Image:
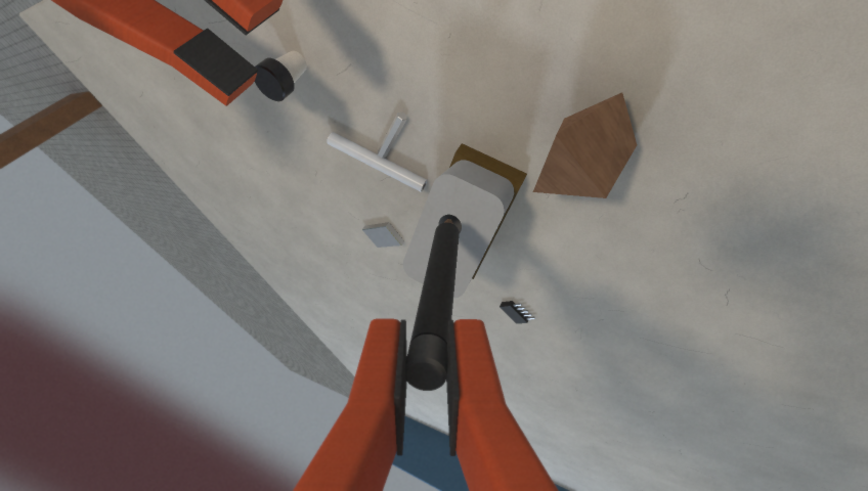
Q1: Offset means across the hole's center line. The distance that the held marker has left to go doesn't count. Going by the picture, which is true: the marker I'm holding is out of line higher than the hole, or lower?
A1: higher
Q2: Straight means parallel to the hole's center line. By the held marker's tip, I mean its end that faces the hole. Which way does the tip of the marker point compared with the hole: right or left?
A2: Left
